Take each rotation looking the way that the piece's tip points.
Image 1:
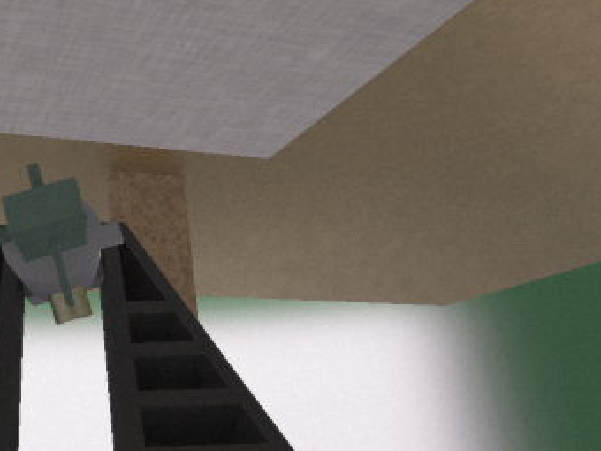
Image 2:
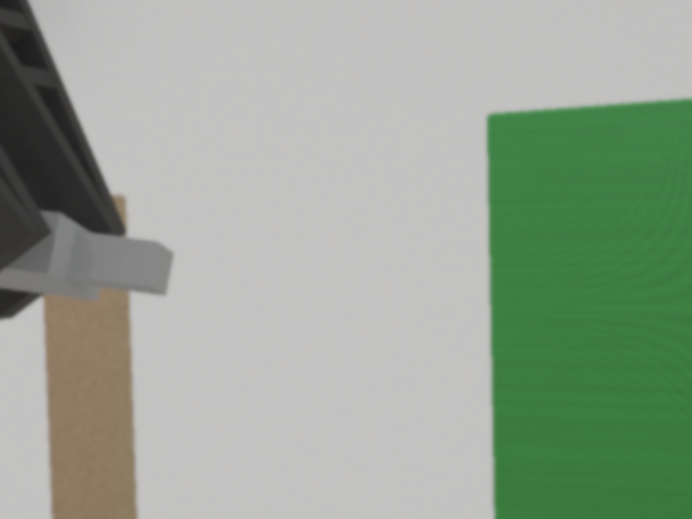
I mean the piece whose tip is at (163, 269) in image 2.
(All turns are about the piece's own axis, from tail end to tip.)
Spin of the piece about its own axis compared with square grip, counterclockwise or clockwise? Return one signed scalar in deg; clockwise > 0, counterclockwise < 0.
-14
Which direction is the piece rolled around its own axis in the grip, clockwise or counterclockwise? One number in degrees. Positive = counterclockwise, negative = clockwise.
+14
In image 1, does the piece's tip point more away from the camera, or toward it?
away
